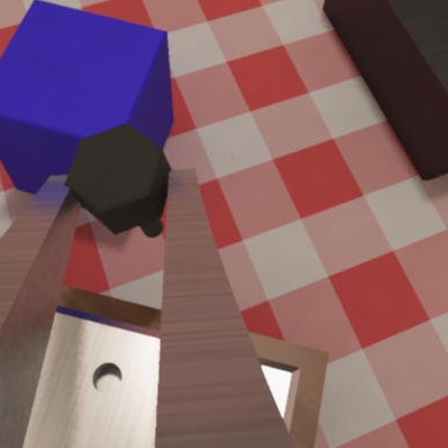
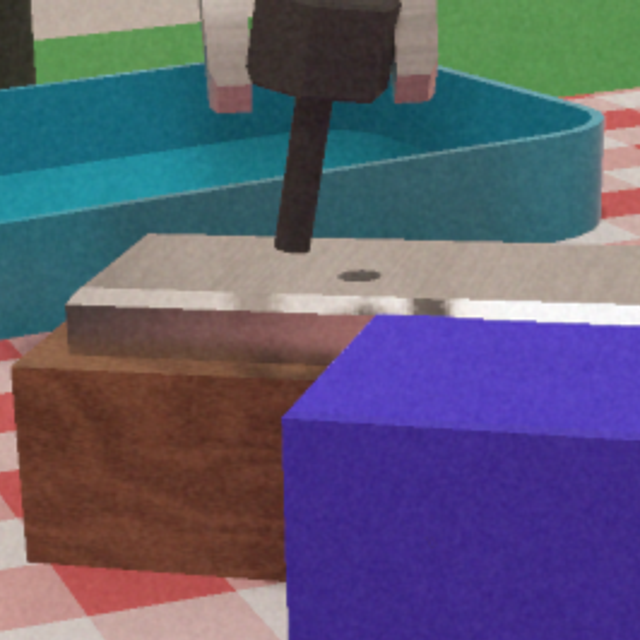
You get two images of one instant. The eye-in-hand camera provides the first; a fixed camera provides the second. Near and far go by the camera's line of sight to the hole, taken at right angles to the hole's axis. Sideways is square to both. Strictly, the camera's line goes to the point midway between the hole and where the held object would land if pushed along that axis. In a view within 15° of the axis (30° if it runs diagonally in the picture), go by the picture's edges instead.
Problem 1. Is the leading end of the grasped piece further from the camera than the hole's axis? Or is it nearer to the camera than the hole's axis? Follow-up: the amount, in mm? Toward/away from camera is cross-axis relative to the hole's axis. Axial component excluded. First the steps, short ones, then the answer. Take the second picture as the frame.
The second picture: tip at (291, 248), hole at (359, 275)
The first picture: tip at (153, 227), hole at (107, 377)
Let g be the gap along the axis, d the offset away from the second picture's camera, and s the offset to the right in the second picture
s ≈ -8.6 mm
In the second picture it looks 3.5 mm out along the axis: 0.97 g + 0.26 d = 3.5
In the first picture it looks 18.3 mm out along the axis: 0.21 g - 0.76 d + 0.62 s = 18.3
Solving: g = 11.1 mm, d = -28.0 mm
Answer: Nearer, 28.0 mm
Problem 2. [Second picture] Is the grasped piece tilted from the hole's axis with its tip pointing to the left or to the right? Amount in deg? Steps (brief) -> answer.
Tip at (291, 248)
20 mm back along its center line: (316, 82)
If it were straight, that would be at (287, 81)
The difference has a component of 28.7 px to the right
At about 8.48 px/mm, that's 28.7 / 8.48 = 3.4 mm
Its top leans asin(3.4 / 20) = 10° that way, so its tip points to the left
Answer: Left, 10°
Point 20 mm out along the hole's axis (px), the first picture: (93, 358)
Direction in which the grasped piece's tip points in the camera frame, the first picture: [0.12, 0.52, 0.85]
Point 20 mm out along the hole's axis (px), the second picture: (358, 126)
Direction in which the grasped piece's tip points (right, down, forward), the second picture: [-0.11, 0.88, 0.45]
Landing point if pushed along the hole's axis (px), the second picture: (293, 338)
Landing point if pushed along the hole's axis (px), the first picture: (156, 246)
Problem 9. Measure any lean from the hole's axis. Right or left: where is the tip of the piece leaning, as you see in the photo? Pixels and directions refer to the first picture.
right
